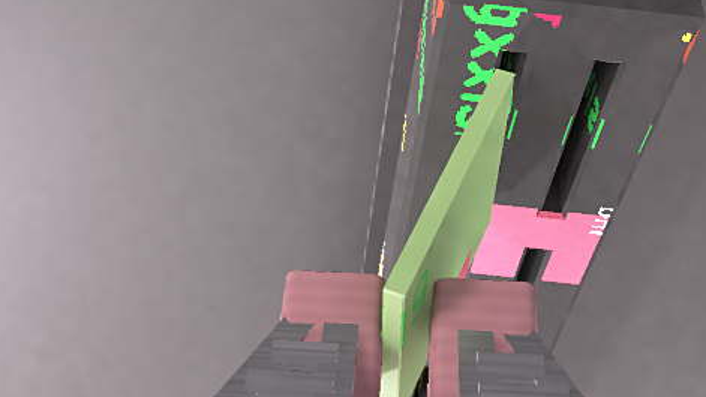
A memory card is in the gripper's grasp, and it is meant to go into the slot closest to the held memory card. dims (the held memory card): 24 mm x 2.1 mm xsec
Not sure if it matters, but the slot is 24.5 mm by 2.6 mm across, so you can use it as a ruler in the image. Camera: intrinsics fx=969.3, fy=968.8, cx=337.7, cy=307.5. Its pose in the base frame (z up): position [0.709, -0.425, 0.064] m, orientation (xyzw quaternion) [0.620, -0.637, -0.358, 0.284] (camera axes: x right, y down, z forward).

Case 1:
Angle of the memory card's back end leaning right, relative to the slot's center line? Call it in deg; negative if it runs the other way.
-18.9
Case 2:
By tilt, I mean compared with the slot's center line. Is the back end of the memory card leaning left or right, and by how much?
Left, 18.9°
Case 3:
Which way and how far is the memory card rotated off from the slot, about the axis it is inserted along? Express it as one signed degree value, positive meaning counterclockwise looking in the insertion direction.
+4.9°
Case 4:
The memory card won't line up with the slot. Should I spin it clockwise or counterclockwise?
Spin it 4.9° clockwise.
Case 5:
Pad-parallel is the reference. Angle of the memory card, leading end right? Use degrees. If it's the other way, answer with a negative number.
19.3
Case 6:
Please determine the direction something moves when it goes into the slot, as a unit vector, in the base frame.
[0.00, 0.00, -1.00]
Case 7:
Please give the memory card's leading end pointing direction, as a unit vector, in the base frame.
[-0.01, -0.33, -0.95]
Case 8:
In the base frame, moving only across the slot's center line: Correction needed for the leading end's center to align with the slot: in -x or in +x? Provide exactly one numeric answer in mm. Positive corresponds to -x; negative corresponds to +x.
0.2
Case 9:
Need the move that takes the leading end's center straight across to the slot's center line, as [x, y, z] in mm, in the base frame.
[-0.2, 0.0, 0.0]
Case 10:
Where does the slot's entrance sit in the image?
(492, 138)
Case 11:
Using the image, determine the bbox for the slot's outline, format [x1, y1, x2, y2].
[463, 54, 527, 208]
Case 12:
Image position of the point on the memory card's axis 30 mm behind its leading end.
(397, 350)
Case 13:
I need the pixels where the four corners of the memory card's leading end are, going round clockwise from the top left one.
(496, 67), (515, 72), (490, 221), (474, 216)
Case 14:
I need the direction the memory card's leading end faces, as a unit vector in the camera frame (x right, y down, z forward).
[0.40, -0.75, 0.53]
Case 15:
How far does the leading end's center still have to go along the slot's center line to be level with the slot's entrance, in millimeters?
2.3 mm
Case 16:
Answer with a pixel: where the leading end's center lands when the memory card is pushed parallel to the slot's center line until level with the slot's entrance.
(493, 137)
